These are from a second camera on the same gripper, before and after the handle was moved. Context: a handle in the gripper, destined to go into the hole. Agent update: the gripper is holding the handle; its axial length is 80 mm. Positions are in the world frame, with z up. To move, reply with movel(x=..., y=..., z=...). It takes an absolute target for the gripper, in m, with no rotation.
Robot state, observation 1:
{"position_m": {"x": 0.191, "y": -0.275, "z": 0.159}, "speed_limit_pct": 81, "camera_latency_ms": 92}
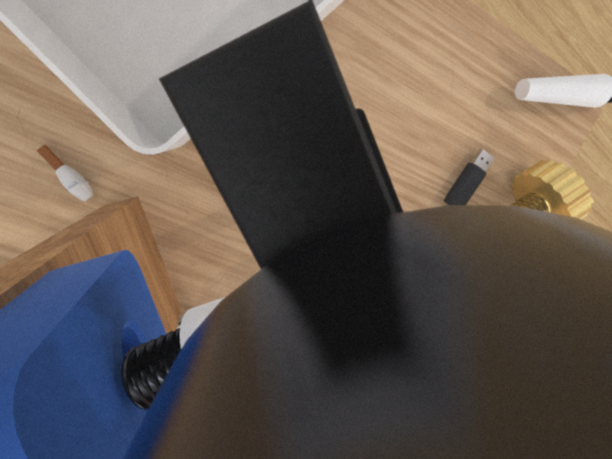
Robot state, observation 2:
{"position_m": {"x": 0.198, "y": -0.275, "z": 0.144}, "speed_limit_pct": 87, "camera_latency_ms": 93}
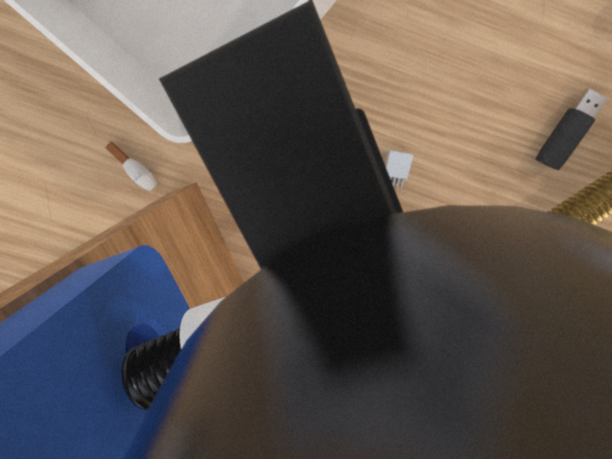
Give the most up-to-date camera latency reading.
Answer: 93 ms
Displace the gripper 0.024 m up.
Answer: movel(x=0.198, y=-0.275, z=0.168)
